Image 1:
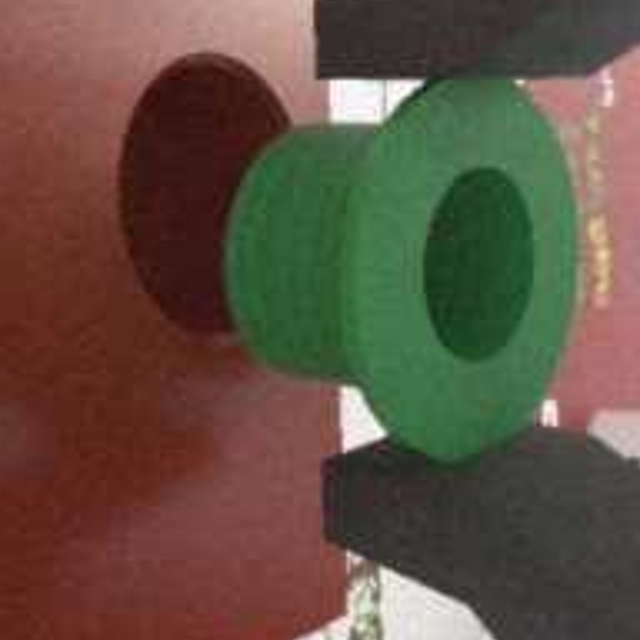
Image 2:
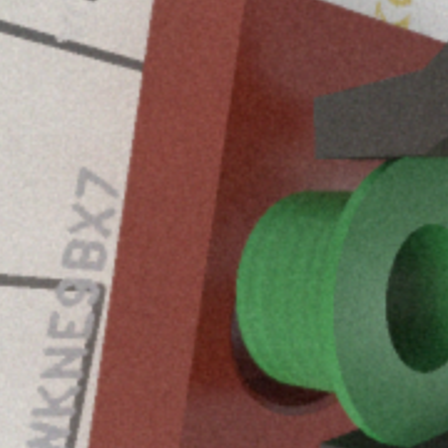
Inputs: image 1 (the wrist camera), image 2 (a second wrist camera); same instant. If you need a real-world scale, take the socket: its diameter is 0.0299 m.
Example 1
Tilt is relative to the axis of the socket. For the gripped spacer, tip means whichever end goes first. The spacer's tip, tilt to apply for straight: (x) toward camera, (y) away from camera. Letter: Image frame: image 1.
x
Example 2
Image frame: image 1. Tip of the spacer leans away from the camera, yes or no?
Yes
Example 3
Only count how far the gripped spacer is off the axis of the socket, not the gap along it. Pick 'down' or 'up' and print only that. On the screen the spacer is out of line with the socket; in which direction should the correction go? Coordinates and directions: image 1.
up
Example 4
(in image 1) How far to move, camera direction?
7.3 mm toward the camera.
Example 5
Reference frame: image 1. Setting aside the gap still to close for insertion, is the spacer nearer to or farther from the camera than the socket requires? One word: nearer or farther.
farther
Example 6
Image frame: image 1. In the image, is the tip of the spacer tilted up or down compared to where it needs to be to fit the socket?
up
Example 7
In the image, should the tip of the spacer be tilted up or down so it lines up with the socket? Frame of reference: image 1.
down
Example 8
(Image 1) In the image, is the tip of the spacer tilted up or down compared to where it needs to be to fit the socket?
up
